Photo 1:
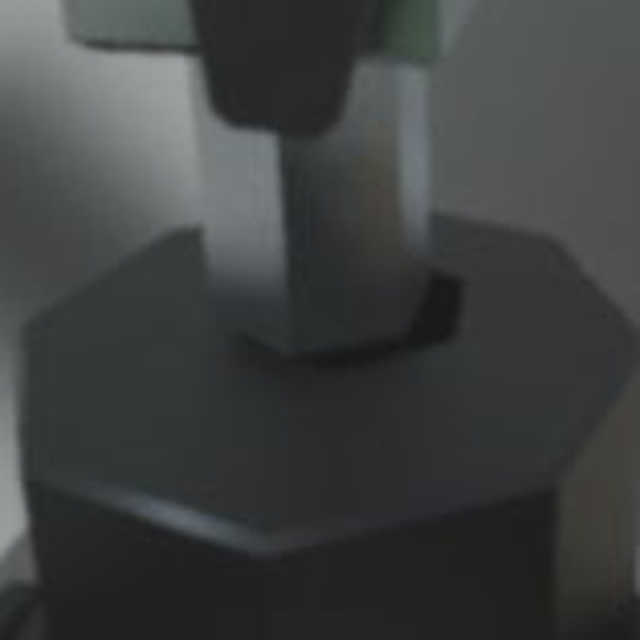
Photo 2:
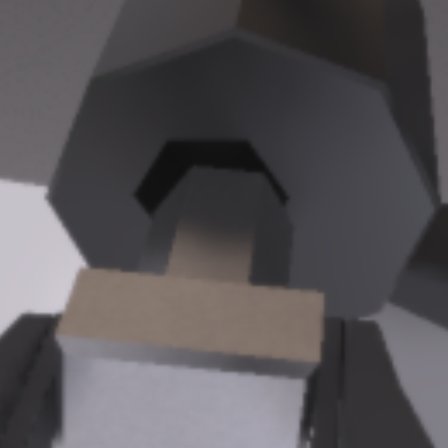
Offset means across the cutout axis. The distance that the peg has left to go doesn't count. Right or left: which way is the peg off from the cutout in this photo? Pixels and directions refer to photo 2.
It's off to the right.
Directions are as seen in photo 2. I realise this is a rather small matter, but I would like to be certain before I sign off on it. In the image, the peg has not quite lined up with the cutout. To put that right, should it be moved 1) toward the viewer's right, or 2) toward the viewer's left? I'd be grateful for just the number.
2
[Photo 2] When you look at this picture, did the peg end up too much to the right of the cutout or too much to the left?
right
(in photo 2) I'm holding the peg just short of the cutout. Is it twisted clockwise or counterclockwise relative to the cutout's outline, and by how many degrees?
Clockwise, 6.2 degrees.
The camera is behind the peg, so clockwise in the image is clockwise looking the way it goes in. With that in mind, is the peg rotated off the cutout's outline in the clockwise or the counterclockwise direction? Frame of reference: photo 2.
It's rotated off in the clockwise direction.
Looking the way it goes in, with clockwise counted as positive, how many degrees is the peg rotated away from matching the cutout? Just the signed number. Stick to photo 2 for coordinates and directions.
+6.2
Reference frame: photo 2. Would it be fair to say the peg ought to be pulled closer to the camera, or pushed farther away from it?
pulled
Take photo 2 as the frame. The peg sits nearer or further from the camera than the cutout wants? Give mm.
Further, 1 mm.
